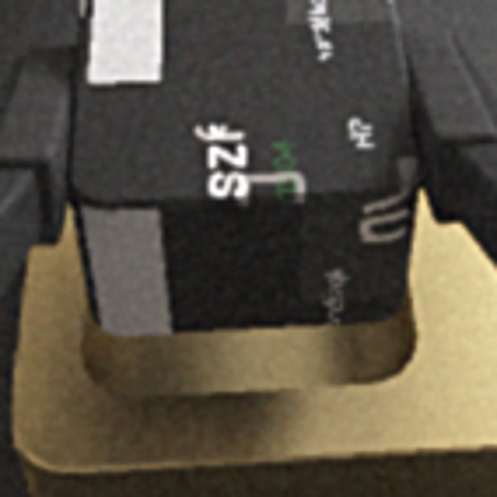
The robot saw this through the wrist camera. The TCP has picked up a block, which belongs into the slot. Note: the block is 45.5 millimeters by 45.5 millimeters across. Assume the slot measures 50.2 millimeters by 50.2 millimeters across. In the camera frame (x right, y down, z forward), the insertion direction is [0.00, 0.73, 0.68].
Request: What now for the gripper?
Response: It's lined up and straight, so slide it straight in.
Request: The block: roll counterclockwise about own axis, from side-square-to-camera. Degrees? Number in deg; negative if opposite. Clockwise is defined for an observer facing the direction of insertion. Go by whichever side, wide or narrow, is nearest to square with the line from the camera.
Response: 1
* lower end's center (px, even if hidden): (244, 200)
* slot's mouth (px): (245, 244)
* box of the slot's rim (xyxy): [77, 116, 425, 399]
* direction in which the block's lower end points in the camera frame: [0.00, 0.73, 0.68]
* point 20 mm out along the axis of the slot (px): (243, 165)
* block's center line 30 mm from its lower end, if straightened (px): (240, 67)
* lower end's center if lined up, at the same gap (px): (244, 203)
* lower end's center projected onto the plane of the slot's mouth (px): (245, 241)
